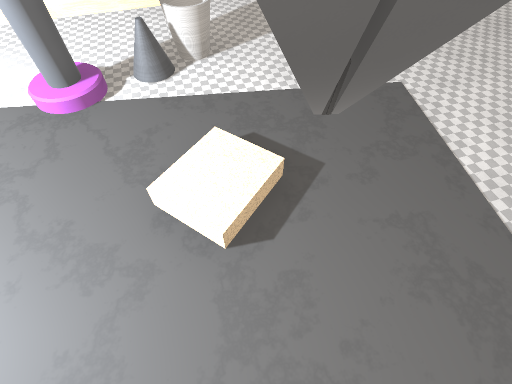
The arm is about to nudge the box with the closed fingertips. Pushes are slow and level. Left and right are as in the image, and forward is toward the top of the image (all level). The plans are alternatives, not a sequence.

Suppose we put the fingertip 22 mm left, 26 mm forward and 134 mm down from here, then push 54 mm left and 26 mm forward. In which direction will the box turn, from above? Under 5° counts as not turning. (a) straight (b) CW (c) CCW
b

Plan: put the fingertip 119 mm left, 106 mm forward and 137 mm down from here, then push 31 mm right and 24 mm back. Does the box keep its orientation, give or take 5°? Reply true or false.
true

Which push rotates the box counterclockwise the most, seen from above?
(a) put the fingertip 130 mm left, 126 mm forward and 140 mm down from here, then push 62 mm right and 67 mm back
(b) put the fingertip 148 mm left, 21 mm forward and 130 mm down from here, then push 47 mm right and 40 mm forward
(a)

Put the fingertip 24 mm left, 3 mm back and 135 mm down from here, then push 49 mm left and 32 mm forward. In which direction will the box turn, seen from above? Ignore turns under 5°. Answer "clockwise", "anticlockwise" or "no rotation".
clockwise
